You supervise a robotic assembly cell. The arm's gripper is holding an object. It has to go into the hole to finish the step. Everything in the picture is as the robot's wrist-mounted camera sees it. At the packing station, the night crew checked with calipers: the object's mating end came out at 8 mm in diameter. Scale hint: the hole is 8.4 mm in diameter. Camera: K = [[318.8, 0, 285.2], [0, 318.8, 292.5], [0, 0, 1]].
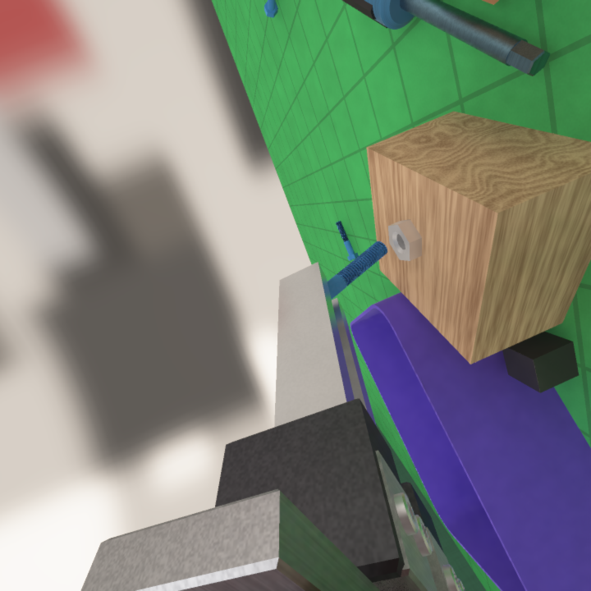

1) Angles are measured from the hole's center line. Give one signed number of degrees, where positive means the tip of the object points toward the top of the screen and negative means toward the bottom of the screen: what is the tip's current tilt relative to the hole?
15
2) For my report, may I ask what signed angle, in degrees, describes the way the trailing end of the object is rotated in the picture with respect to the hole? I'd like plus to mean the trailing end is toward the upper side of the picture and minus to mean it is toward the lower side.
-15°
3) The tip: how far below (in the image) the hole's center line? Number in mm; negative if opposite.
-1.3
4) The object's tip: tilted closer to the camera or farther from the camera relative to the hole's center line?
Farther
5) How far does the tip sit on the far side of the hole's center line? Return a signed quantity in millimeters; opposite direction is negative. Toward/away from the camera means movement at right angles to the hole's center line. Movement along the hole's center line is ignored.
+1.0
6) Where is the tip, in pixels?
x=381, y=247
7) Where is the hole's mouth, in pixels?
x=398, y=243
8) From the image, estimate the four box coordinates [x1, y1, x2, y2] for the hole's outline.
[394, 235, 403, 251]
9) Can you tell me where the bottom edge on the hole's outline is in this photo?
x=402, y=250
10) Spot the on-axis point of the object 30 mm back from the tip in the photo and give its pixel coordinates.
x=337, y=283
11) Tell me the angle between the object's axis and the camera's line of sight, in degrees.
59°
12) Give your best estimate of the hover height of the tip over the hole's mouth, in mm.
8.2 mm
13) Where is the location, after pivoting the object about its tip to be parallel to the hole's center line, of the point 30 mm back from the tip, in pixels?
x=326, y=271
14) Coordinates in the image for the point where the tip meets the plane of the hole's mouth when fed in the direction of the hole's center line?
x=396, y=240
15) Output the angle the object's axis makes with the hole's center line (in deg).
18°
